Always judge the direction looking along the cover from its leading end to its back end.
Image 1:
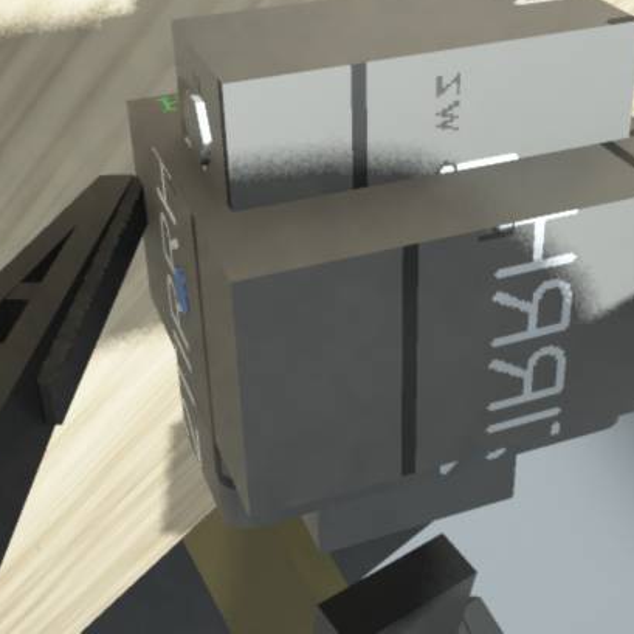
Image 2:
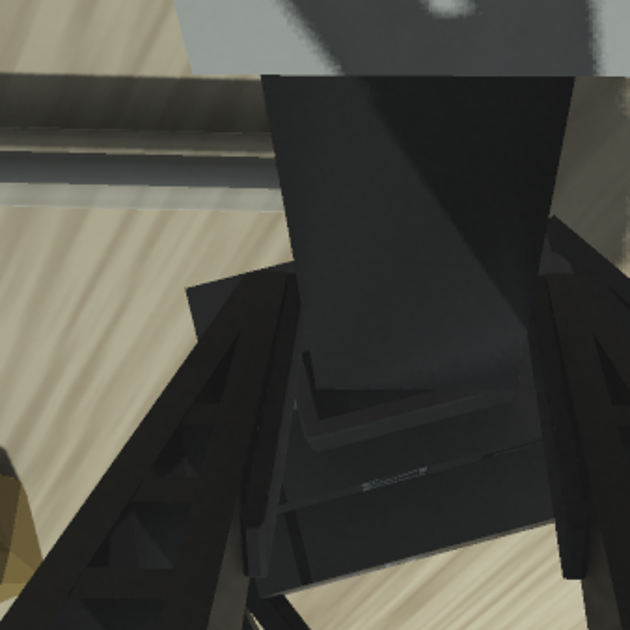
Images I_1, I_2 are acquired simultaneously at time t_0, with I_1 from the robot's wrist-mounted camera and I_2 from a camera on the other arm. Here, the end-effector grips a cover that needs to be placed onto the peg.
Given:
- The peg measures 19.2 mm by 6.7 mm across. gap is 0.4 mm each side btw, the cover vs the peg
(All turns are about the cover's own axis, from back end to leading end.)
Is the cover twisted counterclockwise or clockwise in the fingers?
clockwise
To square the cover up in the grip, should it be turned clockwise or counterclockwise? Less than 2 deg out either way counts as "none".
counterclockwise
